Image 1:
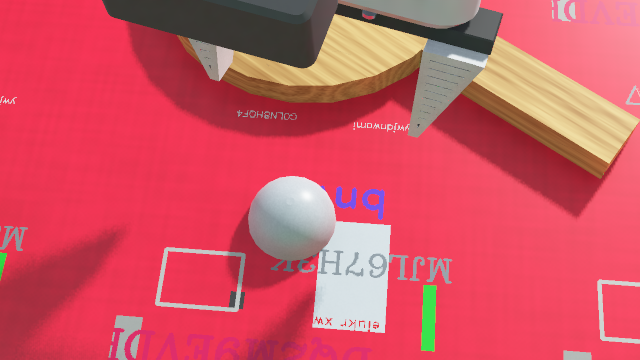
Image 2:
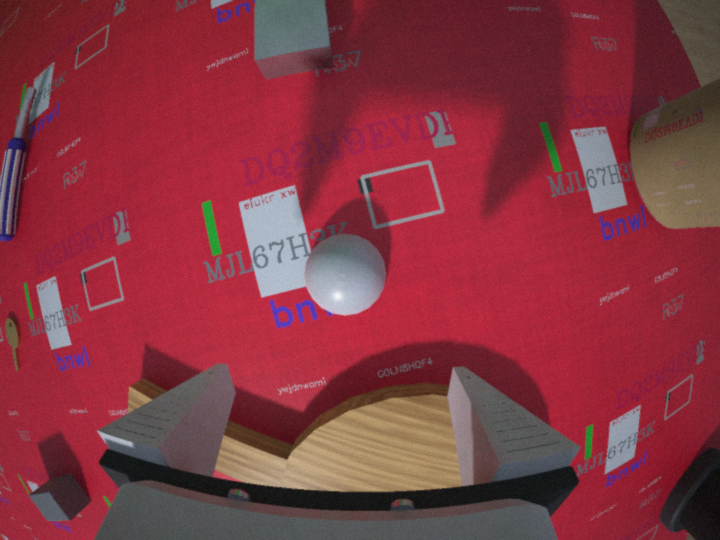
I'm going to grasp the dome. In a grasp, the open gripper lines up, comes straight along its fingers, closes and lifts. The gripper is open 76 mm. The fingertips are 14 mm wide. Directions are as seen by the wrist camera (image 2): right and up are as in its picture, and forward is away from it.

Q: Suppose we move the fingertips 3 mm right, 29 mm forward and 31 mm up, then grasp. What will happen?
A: It slips out of the fingers as they lift.

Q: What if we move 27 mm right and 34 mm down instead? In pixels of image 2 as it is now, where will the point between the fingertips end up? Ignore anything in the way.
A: (413, 465)

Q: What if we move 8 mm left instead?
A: (313, 384)

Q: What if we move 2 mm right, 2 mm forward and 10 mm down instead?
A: (343, 410)

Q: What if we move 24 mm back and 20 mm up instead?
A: (330, 342)

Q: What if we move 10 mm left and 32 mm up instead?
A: (307, 288)

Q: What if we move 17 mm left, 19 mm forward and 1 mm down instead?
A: (298, 368)
